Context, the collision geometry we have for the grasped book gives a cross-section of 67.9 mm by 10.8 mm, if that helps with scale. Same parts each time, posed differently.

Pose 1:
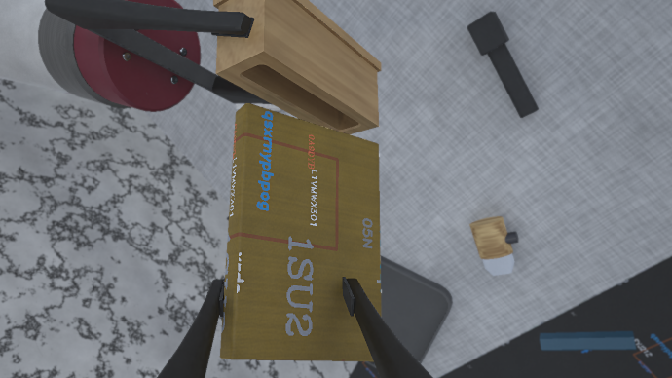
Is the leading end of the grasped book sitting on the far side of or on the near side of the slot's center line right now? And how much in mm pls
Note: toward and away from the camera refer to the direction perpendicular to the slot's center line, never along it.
3.0 mm to the far side
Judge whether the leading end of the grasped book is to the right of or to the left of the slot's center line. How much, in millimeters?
2.1 mm right
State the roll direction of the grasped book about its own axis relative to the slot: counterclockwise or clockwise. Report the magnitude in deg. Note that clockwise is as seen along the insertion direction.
19 degrees counterclockwise
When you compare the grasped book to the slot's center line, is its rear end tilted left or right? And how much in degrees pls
1 degree left
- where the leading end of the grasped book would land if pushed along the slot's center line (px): [311, 106]
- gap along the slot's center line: 10.5 mm

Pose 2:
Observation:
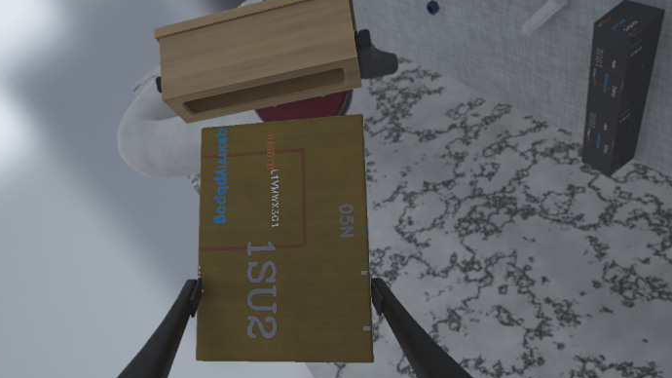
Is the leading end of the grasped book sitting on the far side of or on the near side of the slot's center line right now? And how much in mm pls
1.3 mm to the far side
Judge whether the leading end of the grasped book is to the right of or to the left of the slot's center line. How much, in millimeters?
6.1 mm right
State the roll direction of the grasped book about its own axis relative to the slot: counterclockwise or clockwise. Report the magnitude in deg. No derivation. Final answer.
2 degrees clockwise
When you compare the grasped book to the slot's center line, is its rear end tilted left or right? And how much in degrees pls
5 degrees left
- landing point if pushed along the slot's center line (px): [278, 93]
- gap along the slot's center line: 14.9 mm

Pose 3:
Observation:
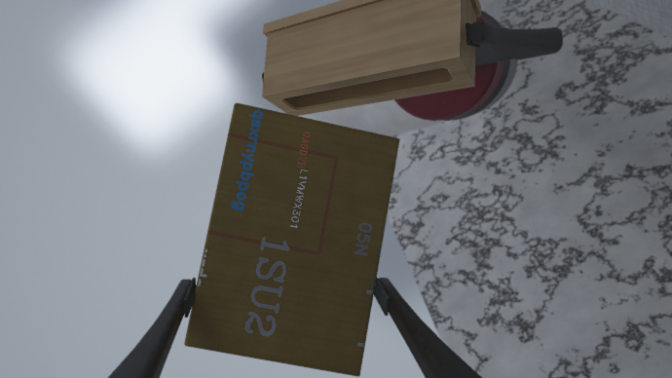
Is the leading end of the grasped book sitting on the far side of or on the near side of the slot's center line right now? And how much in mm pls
2.5 mm to the far side
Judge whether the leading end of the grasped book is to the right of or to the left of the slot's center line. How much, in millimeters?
17.4 mm left
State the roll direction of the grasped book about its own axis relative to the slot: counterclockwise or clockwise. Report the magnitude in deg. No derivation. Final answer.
39 degrees clockwise
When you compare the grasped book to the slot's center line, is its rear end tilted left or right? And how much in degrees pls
7 degrees left
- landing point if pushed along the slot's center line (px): [318, 92]
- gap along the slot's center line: 13.5 mm

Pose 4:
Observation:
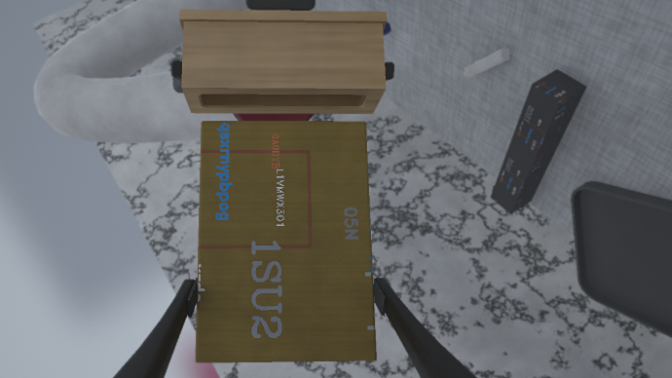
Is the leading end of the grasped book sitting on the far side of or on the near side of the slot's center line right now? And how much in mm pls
0.0 mm
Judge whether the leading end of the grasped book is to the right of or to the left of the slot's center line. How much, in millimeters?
0.0 mm
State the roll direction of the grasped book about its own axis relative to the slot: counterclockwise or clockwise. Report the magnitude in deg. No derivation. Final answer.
0 degrees
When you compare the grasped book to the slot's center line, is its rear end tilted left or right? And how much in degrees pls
0 degrees
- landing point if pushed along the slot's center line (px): [283, 101]
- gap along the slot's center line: 10.7 mm

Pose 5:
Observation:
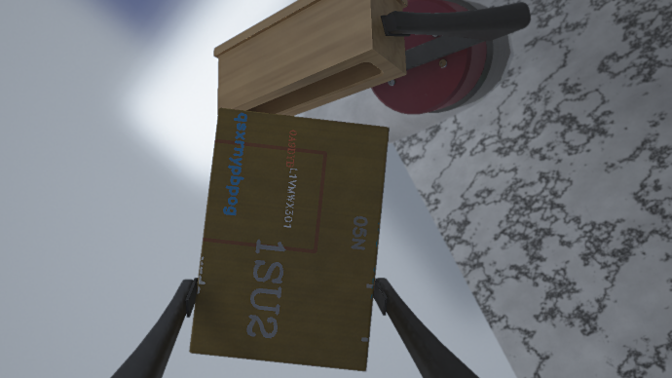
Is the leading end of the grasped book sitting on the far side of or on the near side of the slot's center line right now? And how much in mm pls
4.7 mm to the near side
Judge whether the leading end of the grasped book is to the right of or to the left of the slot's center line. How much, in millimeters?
0.1 mm left
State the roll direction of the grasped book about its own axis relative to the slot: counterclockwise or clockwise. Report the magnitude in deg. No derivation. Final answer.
43 degrees clockwise
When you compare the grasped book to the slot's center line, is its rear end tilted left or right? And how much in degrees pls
7 degrees left
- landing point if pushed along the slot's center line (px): [302, 91]
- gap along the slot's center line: 12.7 mm

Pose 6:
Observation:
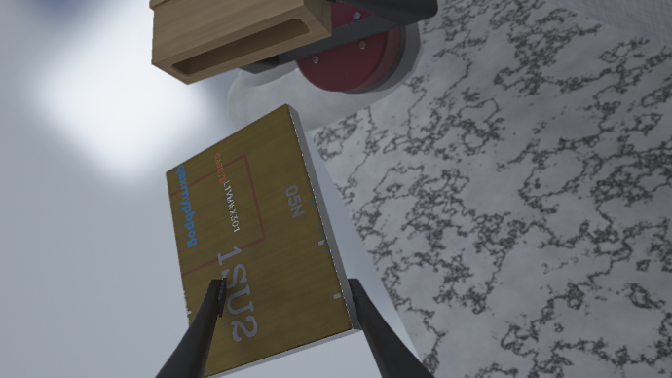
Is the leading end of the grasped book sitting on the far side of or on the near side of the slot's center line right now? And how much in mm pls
9.7 mm to the far side
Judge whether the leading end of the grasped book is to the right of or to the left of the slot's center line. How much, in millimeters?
3.1 mm left
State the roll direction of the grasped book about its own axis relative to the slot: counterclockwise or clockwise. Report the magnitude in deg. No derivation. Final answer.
3 degrees clockwise
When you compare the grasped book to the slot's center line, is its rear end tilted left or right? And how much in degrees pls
11 degrees right
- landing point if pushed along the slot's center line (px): [229, 61]
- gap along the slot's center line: 40.0 mm

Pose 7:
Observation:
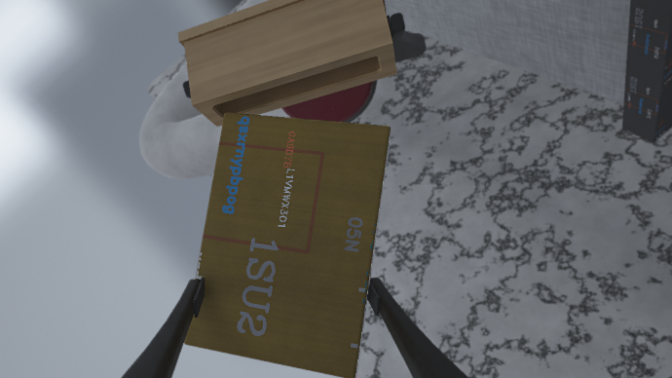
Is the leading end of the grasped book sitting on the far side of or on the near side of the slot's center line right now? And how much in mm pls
2.0 mm to the far side
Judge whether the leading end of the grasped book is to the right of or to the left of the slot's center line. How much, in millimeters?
1.9 mm right
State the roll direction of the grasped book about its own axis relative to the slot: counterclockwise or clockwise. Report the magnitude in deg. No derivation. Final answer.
5 degrees clockwise
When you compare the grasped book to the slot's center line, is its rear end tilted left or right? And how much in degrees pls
19 degrees left
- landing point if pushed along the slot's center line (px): [300, 90]
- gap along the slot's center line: 14.4 mm

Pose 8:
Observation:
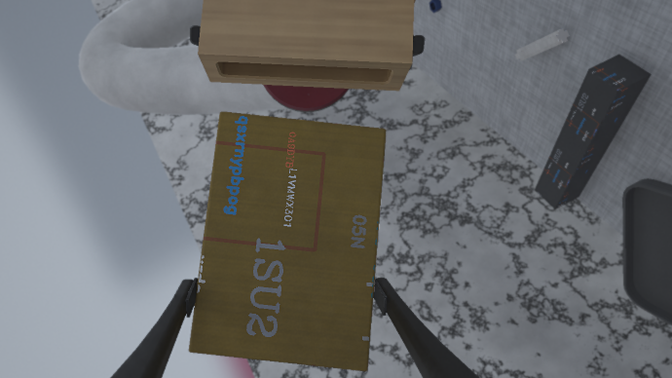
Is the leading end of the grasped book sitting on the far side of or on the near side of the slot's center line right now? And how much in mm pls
6.6 mm to the far side
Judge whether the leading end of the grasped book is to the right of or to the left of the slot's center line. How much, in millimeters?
0.9 mm right
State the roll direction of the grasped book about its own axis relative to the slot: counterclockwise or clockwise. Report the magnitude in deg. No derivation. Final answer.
3 degrees clockwise
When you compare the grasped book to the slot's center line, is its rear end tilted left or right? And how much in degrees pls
2 degrees left
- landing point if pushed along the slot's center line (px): [305, 80]
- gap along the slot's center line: 18.9 mm
